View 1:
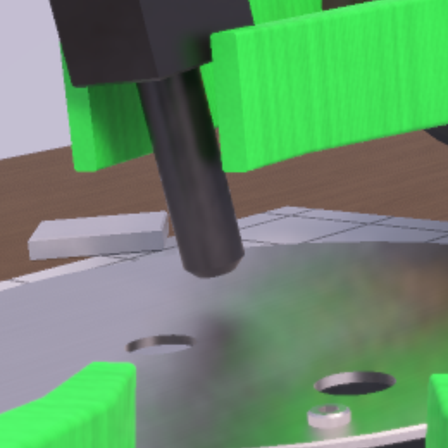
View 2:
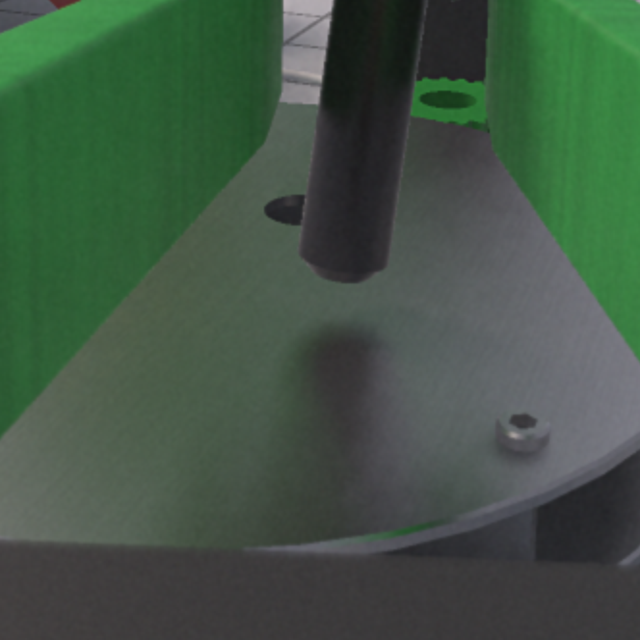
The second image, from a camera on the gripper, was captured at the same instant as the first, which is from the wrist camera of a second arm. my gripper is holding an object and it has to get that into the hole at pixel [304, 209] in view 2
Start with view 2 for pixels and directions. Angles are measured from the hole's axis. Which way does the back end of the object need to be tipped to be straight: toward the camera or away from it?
The back end needs to be tipped toward the camera.
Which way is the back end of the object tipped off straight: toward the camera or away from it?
The back end is tipped away from the camera.
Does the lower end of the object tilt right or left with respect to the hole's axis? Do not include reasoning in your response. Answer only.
left
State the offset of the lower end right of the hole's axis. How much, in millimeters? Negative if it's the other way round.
+4.9
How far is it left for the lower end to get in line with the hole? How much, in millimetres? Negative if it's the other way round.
+4.9
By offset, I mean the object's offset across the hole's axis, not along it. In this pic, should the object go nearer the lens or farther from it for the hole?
Farther
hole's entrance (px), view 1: (160, 344)
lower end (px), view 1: (216, 271)
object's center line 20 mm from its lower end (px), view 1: (188, 157)
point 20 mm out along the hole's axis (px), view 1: (147, 216)
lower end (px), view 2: (341, 272)
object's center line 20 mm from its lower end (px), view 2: (365, 106)
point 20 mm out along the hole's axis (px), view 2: (307, 71)
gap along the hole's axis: 4.4 mm
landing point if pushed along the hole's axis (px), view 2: (340, 307)
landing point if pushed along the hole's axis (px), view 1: (219, 296)
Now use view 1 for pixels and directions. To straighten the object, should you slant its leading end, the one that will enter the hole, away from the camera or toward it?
toward
